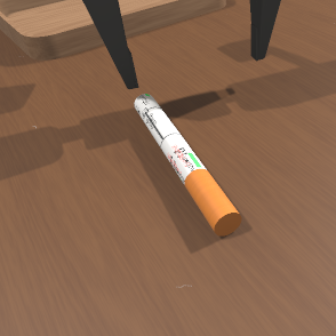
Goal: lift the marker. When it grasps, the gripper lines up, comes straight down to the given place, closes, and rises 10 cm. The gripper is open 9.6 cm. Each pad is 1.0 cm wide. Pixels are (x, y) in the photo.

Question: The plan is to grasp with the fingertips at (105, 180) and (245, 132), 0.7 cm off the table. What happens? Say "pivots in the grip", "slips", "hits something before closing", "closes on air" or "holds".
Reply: holds
